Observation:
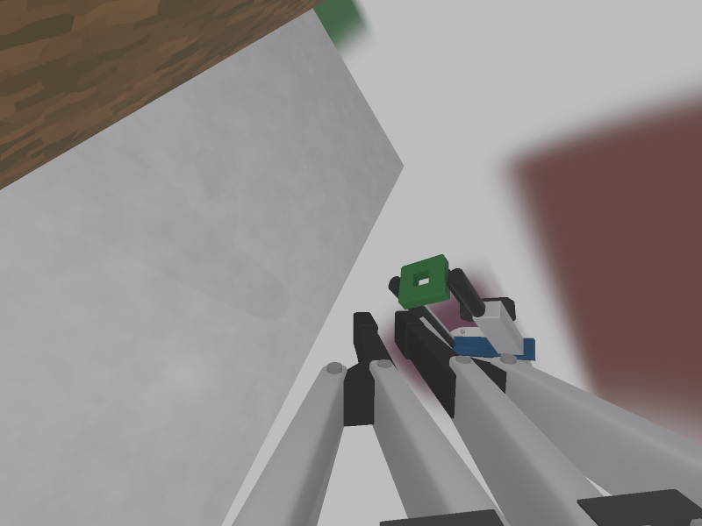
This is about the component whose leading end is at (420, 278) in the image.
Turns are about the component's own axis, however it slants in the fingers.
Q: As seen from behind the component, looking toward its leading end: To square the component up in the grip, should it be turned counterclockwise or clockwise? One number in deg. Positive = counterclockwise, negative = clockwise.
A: +11
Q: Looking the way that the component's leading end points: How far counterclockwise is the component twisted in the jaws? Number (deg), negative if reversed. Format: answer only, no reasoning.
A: -11
